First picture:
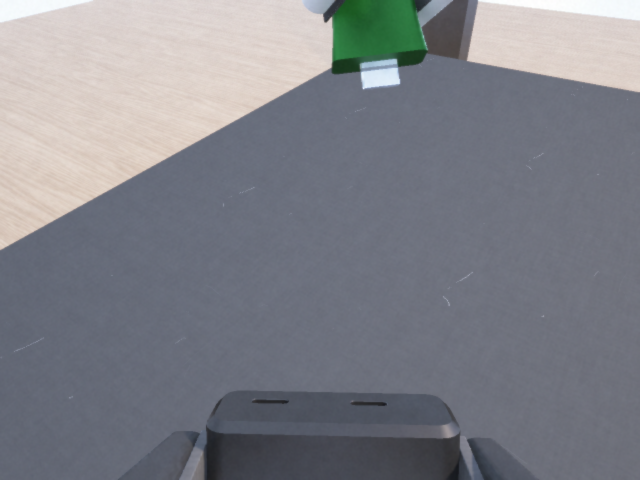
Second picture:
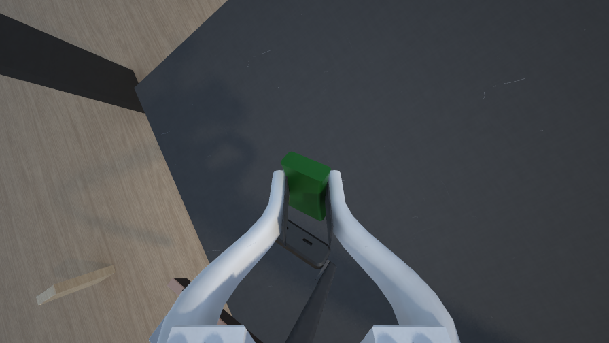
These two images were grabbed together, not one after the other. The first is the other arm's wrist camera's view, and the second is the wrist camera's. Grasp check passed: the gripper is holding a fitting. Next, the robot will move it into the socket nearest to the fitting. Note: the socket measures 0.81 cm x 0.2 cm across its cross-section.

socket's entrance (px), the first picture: (368, 403)
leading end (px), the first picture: (381, 87)
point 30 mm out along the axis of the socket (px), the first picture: (371, 268)
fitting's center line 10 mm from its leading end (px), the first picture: (375, 37)
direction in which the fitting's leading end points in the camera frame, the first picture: [0.12, 0.99, -0.01]
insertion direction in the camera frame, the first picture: [-0.01, 1.00, 0.10]
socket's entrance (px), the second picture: (307, 241)
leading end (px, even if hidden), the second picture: (308, 212)
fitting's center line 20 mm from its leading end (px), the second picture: (306, 188)
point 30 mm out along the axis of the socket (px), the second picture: (308, 229)
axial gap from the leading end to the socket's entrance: 67.4 mm
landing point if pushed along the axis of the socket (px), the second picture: (307, 245)
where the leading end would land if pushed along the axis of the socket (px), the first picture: (375, 408)
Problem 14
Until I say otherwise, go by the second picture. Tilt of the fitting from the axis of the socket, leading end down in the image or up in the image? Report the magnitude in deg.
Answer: 9 degrees down
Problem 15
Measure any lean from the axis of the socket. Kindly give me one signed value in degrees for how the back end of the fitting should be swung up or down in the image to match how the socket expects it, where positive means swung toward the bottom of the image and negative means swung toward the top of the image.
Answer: +9°
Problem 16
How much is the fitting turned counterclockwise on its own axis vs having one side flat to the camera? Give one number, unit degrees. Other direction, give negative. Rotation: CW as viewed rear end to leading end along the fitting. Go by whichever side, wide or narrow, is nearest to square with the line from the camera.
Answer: -34
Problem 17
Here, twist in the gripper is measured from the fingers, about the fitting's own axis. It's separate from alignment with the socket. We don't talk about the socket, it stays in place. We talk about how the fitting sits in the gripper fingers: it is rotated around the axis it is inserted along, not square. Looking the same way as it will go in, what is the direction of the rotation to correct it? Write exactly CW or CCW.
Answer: CCW
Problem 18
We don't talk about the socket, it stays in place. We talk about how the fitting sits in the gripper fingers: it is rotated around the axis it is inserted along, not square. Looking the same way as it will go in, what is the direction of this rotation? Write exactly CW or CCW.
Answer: CW
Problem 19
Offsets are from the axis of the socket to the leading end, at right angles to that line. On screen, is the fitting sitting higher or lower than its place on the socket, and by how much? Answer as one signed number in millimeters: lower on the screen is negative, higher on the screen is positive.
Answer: -2.6 mm
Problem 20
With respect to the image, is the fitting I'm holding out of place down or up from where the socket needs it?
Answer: down
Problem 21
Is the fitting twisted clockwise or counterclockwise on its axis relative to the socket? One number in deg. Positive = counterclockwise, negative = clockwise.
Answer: 1
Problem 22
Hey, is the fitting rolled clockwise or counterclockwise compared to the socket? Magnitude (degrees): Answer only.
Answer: 1 degree counterclockwise
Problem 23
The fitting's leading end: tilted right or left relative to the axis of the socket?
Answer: right
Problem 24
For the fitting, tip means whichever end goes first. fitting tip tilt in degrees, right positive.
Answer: 3
